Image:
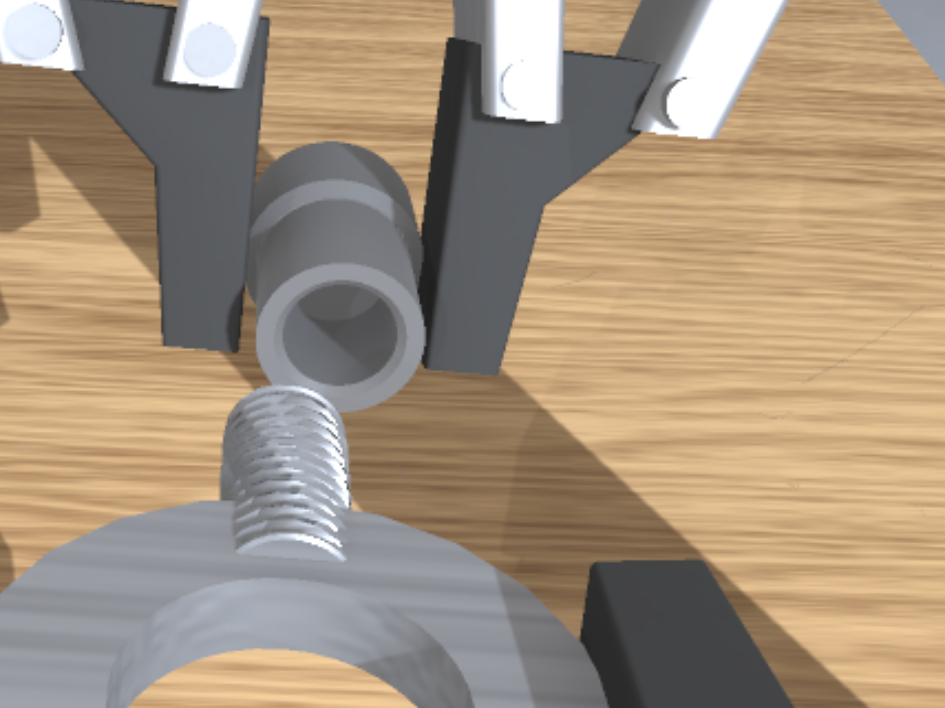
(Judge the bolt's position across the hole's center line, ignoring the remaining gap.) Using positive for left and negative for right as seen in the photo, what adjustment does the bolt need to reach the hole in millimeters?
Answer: -5 mm

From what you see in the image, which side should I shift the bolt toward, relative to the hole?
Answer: The right

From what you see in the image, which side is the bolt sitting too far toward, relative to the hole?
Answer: The left
